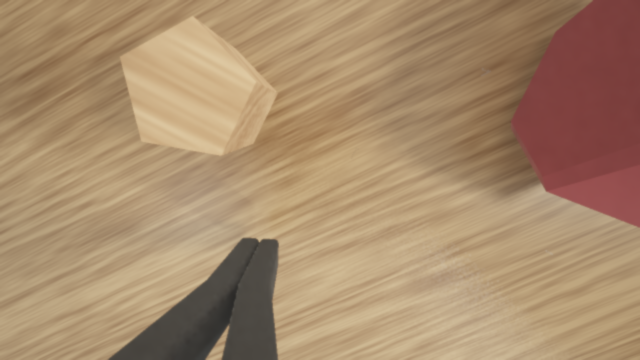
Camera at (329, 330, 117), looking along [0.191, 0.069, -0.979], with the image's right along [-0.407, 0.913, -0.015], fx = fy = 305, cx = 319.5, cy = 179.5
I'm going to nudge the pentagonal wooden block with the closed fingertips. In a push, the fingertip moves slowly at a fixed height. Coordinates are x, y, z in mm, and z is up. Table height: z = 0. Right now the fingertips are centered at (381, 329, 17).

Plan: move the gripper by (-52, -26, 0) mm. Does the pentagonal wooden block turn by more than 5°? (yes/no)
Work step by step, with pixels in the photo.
The push goes from (259, 253) to (244, 82).
In the photo, it goes mostly up.
The center of mass is at (212, 96).
The push's line passes right of the center of mass.
Pushing up, right of the center of mass, turns it counterclockwise.
Answer: yes

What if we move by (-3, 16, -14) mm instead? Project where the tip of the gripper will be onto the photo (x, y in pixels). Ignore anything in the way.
(308, 246)

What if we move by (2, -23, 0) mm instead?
(196, 234)

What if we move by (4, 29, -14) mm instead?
(330, 273)

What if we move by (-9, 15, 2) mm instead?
(308, 249)
